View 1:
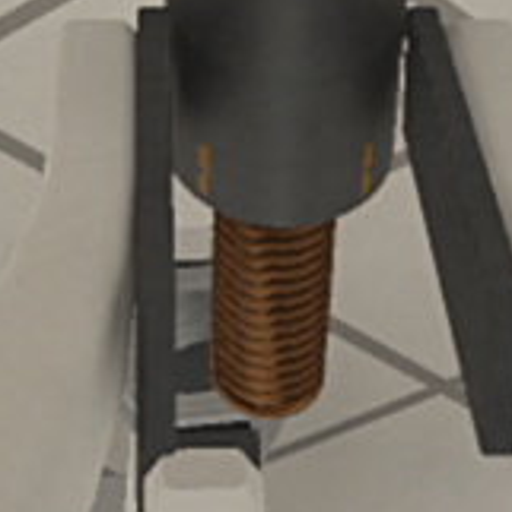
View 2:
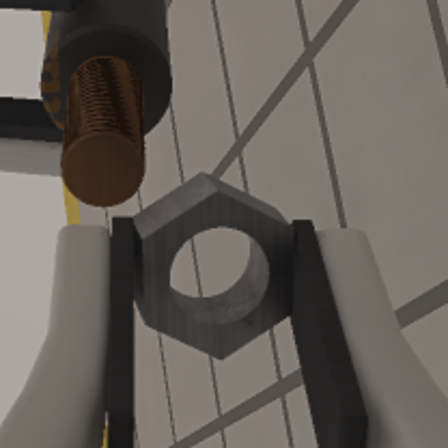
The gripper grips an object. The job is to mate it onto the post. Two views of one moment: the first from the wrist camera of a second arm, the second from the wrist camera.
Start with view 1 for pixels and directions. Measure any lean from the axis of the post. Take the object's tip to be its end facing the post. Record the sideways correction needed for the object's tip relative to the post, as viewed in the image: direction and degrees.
Right, 10°

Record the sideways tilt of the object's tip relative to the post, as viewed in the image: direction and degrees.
Left, 10°

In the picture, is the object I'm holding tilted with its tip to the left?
Yes

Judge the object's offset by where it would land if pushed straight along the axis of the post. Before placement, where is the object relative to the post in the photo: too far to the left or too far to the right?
It's too far to the left.

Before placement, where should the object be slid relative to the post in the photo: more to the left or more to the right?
It should be slid more to the right.

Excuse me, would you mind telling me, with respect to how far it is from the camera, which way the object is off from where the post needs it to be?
Too far from the camera

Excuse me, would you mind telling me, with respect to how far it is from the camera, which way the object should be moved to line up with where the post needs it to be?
Nearer the camera

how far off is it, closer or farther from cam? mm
farther, 8.6 mm

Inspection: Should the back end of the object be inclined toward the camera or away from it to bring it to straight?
The back end should be inclined 9° toward the camera.

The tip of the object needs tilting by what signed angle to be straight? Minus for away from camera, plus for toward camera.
-9°

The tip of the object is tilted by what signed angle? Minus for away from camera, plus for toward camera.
+9°
